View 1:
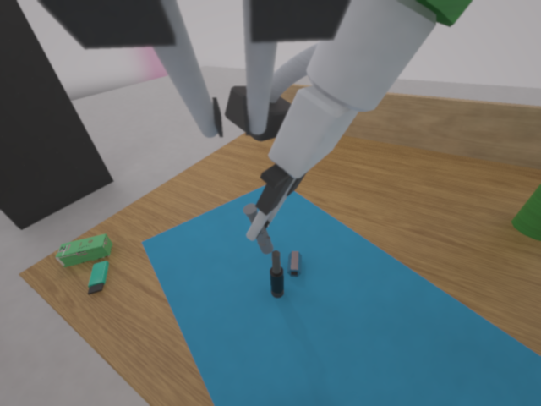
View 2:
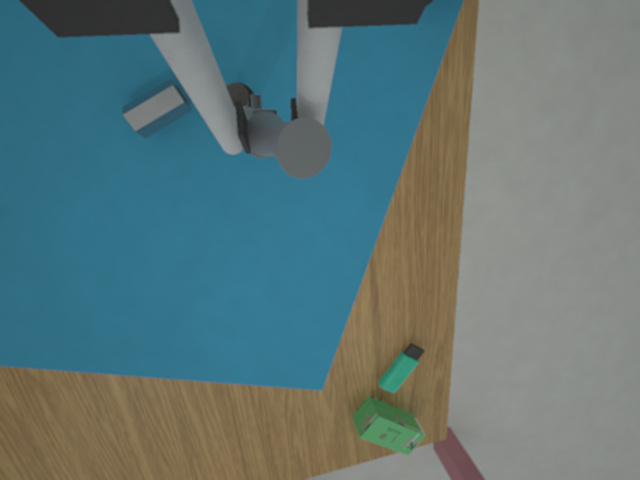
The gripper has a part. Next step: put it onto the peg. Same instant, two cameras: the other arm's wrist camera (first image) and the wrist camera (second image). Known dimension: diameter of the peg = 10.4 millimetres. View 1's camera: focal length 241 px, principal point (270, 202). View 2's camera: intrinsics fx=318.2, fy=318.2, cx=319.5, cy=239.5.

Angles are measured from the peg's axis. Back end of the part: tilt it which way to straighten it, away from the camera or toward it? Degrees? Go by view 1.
Away from the camera, 7°
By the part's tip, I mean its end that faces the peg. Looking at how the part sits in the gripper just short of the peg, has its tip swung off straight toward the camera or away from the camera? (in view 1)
Its tip has swung 7° away from the camera.
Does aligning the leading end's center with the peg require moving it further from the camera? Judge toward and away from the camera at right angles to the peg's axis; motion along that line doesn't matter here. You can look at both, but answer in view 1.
No
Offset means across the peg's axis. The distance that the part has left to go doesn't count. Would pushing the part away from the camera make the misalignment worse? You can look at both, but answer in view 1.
Yes
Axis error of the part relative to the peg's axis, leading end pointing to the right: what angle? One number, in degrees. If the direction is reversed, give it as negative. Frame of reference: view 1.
11
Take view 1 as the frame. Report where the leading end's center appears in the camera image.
(267, 248)
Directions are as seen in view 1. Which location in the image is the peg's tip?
(275, 253)
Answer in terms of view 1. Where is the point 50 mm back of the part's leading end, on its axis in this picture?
(256, 223)
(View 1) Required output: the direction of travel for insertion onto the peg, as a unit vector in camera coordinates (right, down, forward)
[0.04, 0.78, 0.62]
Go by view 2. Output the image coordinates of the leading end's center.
(241, 125)
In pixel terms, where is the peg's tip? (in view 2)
(236, 95)
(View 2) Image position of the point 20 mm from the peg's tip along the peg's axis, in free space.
(234, 91)
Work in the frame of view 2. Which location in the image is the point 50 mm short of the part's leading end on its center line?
(276, 138)
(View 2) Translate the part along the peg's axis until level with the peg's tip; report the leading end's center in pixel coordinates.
(242, 125)
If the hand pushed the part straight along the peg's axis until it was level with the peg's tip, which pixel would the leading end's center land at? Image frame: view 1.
(267, 249)
